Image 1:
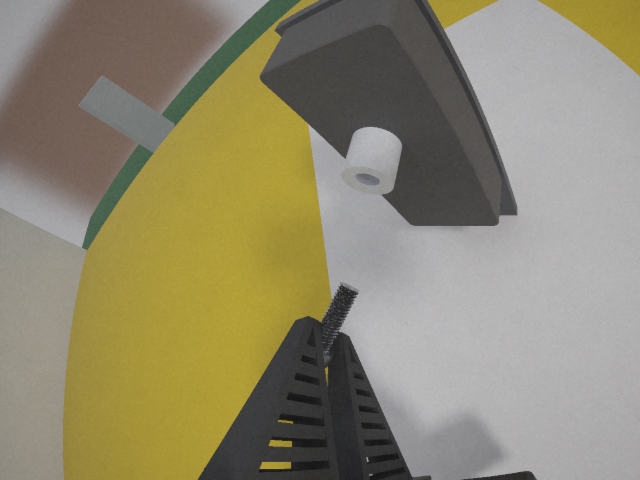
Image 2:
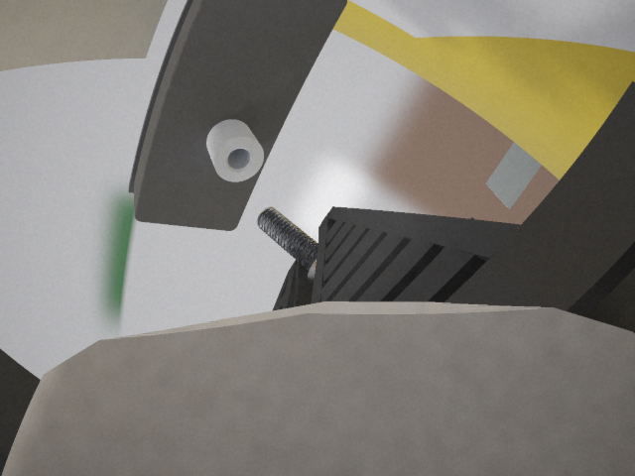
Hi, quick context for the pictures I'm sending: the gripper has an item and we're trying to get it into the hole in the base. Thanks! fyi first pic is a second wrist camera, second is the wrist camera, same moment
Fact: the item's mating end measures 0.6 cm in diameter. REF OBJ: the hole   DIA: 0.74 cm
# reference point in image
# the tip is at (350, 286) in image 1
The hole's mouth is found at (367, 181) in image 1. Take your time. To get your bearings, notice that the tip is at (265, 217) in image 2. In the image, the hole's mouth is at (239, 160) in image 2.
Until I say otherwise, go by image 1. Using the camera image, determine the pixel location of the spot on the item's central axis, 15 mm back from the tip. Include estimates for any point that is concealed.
(325, 335)
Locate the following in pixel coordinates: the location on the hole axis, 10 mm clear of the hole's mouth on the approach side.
(359, 211)
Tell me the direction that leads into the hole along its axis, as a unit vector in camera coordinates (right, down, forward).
[0.28, -0.92, 0.28]
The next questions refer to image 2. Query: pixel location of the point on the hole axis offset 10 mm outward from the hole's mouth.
(248, 176)
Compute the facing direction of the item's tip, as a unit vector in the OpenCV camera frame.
[-0.70, -0.56, 0.44]
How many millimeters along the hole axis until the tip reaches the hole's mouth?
32 mm
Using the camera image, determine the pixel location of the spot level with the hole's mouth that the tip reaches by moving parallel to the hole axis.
(233, 154)
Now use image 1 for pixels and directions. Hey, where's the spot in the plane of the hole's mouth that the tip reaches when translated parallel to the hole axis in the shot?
(376, 183)
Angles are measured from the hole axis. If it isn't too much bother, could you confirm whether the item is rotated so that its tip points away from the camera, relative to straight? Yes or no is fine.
No
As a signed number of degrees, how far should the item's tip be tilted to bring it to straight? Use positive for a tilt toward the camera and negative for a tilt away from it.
-17°
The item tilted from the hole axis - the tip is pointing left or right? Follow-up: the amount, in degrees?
right, 11 degrees
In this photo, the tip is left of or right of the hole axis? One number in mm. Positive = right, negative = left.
3
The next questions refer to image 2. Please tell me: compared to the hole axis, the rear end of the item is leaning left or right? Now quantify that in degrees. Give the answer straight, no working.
right, 18 degrees
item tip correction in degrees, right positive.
18
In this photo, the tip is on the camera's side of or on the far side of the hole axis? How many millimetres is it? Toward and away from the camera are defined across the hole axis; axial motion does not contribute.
camera's side, 3 mm
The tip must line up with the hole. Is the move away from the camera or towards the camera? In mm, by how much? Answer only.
away, 3 mm
